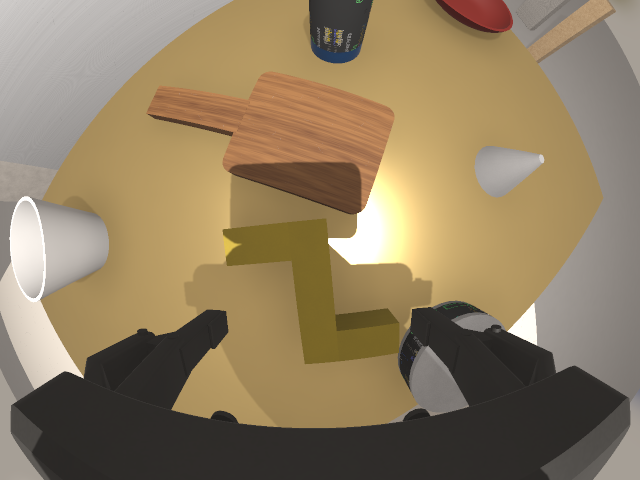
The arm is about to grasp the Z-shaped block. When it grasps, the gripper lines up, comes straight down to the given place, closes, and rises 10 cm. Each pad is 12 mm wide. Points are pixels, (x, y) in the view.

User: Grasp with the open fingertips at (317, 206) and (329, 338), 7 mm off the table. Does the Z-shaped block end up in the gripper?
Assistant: No
